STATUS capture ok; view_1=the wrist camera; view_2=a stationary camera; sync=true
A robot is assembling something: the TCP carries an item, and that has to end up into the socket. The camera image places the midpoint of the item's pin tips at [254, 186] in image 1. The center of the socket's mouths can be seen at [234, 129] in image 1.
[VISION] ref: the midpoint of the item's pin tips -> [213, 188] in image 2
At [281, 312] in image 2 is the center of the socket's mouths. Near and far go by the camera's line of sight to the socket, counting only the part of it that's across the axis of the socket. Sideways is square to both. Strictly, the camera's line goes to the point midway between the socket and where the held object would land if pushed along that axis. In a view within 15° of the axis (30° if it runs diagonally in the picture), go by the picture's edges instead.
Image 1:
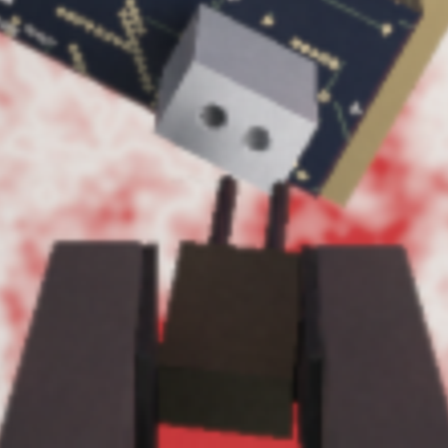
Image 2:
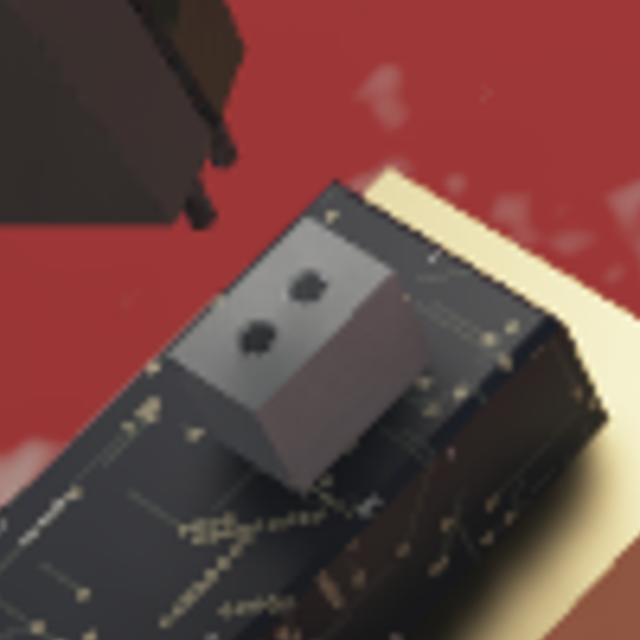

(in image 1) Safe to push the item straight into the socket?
Not yet. Swing the item's back end 4° to the right and 7° nearer to the camera, pivoting on its tip. Turn it 27° clockwise, as seen from its back end. Shift the item 2.3 mm to the left and 2.2 mm further from the camera. Then slide it straight in.
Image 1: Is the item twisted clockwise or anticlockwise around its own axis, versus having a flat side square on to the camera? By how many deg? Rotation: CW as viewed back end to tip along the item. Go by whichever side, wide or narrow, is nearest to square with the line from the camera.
7° anticlockwise
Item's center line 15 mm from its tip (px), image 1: [236, 317]
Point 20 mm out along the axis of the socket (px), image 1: [224, 265]
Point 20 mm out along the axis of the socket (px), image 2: [192, 149]
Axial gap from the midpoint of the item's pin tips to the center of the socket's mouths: 11.8 mm
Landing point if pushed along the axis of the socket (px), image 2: [265, 283]
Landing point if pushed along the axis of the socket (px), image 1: [258, 111]
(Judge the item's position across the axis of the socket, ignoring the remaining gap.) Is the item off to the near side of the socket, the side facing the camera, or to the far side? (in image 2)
far
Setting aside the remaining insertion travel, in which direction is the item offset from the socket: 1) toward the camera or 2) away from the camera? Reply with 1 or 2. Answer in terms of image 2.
2
